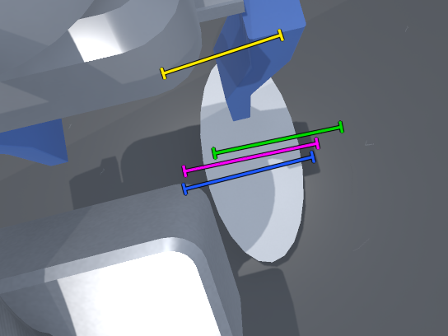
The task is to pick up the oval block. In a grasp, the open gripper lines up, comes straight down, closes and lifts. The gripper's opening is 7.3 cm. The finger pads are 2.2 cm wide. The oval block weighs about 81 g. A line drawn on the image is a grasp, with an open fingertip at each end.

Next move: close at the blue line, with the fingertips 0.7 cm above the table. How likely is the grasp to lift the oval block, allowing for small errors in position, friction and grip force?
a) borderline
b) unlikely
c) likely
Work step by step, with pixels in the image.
Open fingertips: (184, 189) and (312, 156)
Way in: clear.
The fingers overlap it by 1.3 cm from their tips.
Width at the pads: 5.0 cm
Once gripped, the pads press on it head-on.
Weight: about 81 g
Center of mass: (252, 156), 0.8 cm horizontally from the middle of where it's gripped
The pads can hold that.
Answer: c
